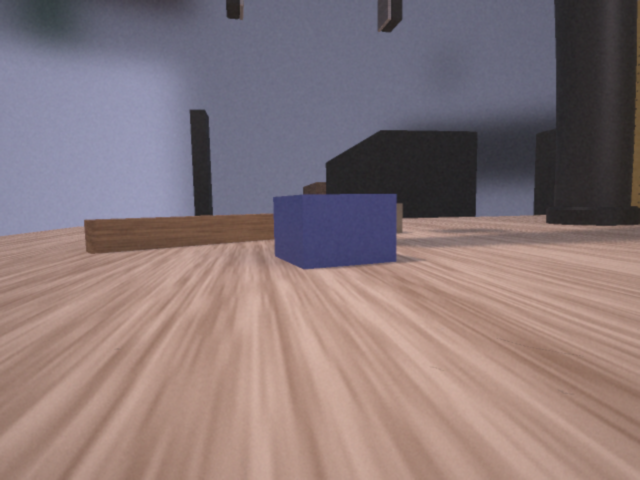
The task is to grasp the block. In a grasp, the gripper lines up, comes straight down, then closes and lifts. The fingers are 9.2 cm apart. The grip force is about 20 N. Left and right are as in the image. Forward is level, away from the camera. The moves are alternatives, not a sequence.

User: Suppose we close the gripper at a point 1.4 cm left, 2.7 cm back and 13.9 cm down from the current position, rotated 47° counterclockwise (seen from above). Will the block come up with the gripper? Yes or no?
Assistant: No

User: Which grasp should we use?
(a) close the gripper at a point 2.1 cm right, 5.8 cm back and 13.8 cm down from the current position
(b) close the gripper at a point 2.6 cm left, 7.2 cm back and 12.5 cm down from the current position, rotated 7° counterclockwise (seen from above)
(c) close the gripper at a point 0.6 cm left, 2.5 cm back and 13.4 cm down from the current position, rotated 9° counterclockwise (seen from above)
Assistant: (a)

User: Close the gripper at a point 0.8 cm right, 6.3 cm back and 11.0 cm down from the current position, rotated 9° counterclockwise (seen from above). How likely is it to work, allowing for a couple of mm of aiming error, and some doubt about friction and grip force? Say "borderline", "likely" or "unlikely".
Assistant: unlikely

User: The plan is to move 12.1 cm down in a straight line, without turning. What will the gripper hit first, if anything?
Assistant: Nothing

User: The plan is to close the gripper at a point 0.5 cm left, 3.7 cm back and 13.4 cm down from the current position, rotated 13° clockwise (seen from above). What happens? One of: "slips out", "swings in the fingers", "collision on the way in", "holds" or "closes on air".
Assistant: slips out

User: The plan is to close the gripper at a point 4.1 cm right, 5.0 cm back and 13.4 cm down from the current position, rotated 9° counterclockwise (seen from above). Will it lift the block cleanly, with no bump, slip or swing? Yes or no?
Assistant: No
